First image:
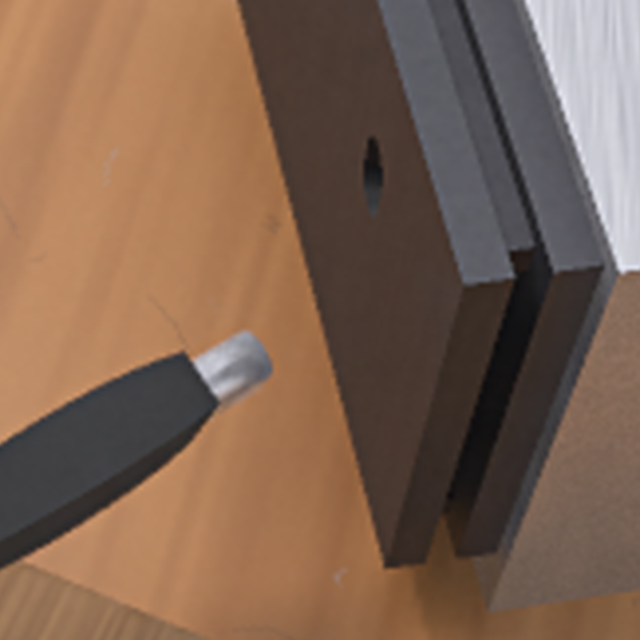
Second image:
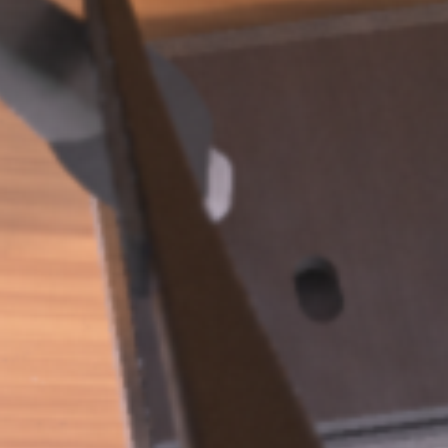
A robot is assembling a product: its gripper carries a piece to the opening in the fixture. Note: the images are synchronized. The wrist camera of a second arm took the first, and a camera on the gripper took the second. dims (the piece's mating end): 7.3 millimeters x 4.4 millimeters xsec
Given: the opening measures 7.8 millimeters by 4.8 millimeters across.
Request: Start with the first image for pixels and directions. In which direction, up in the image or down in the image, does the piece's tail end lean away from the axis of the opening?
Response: Down
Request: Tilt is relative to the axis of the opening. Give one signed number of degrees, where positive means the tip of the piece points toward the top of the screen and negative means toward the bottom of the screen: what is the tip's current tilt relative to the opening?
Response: 20.3
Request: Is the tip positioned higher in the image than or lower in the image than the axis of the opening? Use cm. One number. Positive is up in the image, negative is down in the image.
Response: -1.31
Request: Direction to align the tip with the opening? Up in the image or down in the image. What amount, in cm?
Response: Up, 1.31 cm
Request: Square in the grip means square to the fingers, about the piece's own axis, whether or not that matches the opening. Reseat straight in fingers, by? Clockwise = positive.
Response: -14.0°
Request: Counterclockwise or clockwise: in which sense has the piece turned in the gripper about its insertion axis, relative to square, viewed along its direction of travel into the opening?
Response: Clockwise
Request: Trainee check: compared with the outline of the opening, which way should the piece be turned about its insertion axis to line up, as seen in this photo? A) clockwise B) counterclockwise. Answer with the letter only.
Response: B
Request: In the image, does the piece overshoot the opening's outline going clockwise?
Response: Yes.
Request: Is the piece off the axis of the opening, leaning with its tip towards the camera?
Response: No
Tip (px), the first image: (252, 360)
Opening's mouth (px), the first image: (372, 176)
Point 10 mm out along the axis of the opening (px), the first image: (248, 193)
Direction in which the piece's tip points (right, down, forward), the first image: [0.84, -0.48, 0.25]
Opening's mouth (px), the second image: (318, 289)
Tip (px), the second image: (212, 188)
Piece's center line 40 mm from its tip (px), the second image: (30, 52)
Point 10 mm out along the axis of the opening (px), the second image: (325, 252)
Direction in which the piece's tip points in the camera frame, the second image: [0.48, 0.40, 0.78]
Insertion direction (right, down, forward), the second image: [0.07, 0.53, 0.84]
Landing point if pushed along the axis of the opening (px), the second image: (210, 232)
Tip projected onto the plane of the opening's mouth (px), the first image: (390, 340)
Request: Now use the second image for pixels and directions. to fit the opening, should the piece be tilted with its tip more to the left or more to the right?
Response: left
